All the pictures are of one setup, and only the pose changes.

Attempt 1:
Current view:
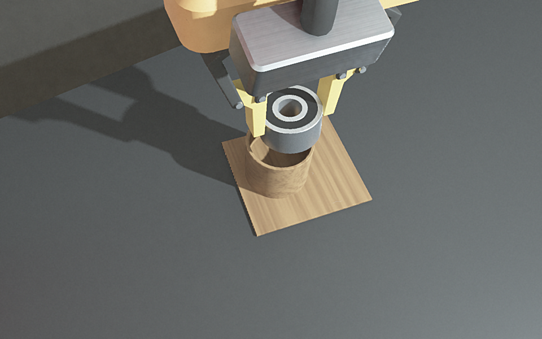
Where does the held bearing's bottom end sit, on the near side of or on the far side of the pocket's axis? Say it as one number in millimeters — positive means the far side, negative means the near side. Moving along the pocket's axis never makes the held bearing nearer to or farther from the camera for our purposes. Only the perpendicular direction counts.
3
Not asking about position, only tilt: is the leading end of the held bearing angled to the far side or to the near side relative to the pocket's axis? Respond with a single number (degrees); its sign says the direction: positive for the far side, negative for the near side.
-2
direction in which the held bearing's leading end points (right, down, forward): [0.02, 0.57, 0.82]

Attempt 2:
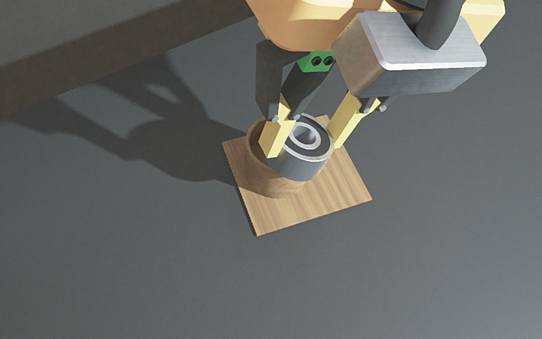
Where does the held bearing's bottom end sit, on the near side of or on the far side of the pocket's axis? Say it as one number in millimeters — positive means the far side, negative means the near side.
-17
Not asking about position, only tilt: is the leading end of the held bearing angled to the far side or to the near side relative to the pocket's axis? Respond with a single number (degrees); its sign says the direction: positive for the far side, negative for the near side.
-11
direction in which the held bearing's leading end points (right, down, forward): [-0.33, 0.61, 0.72]

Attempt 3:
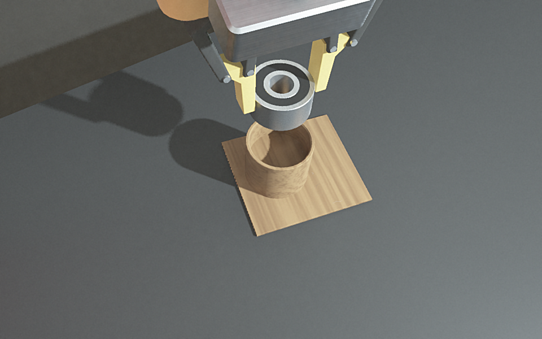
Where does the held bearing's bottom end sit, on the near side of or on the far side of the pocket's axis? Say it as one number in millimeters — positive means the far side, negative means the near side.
13
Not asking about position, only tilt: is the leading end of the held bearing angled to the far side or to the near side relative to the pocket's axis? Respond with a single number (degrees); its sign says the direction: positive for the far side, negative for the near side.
1
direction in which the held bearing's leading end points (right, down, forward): [-0.04, 0.52, 0.85]

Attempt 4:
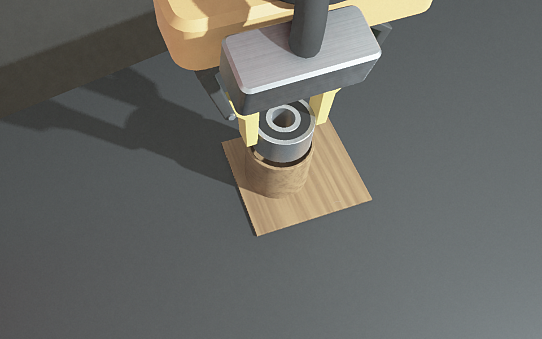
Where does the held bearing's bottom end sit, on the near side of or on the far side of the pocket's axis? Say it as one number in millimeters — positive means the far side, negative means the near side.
0
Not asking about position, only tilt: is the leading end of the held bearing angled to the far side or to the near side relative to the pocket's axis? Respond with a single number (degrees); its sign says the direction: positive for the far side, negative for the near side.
0
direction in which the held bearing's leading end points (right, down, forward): [-0.06, 0.53, 0.85]

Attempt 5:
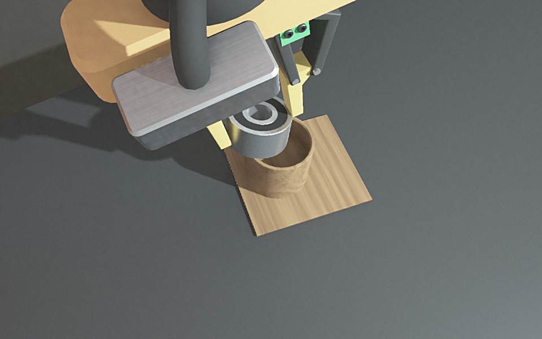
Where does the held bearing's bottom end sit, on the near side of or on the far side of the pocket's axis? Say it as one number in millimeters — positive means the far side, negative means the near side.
-6
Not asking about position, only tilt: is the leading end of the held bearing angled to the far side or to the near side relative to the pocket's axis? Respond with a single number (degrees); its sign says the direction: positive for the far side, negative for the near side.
-11
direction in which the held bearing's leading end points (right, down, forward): [-0.13, 0.67, 0.73]

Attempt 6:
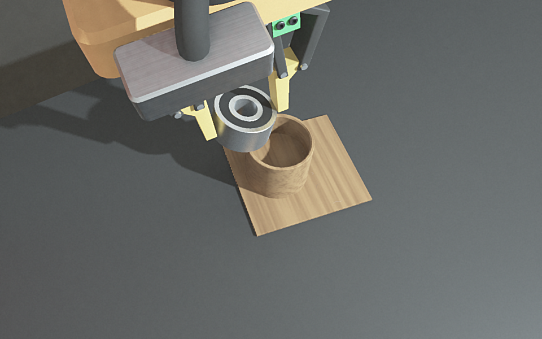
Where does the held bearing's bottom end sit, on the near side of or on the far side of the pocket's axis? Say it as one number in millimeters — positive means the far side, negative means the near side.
6
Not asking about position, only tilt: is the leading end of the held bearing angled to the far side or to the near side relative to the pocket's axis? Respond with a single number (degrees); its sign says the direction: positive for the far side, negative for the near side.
-5
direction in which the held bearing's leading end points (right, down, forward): [-0.24, 0.57, 0.79]
